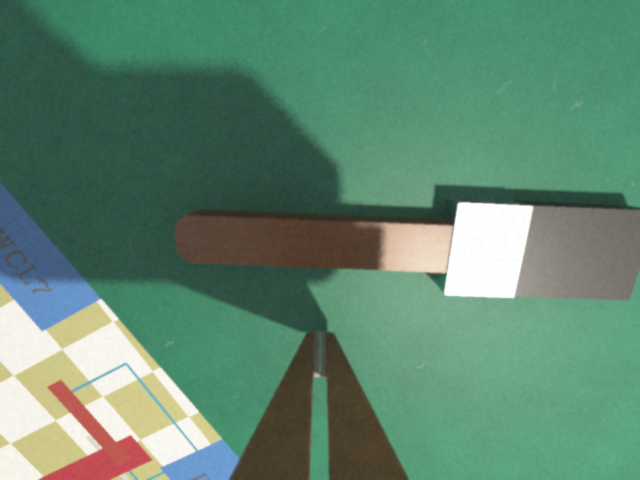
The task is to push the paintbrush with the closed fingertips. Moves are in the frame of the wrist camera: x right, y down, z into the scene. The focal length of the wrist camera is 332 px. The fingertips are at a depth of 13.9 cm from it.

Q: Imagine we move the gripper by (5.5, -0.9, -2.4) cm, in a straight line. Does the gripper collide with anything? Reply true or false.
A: false
